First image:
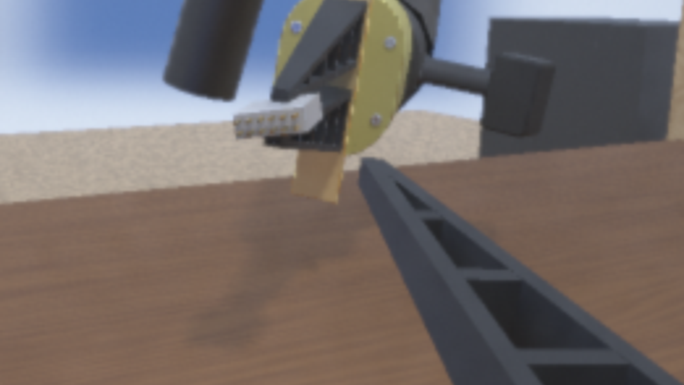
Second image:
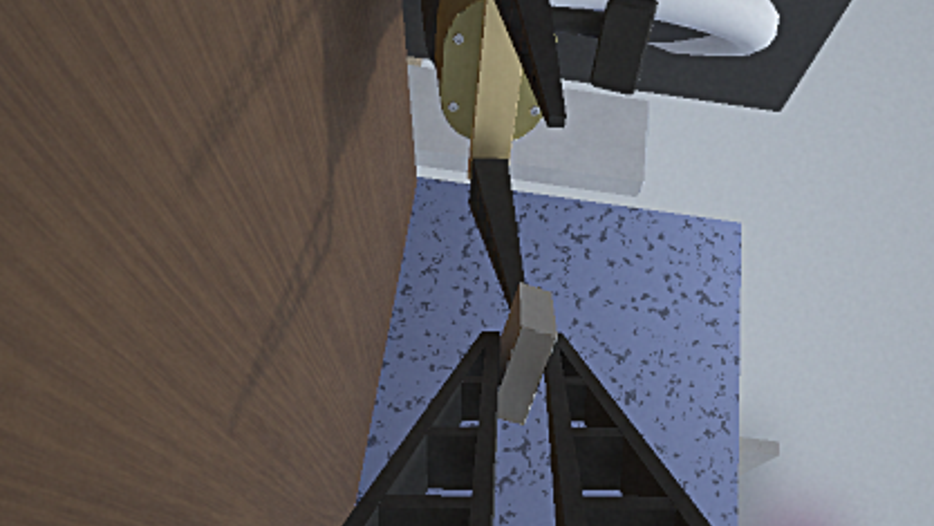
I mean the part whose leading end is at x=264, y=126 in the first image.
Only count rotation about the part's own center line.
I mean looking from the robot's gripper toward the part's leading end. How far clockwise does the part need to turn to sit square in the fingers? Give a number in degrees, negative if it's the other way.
-17

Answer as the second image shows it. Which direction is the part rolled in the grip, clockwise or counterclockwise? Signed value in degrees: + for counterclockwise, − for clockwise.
-17
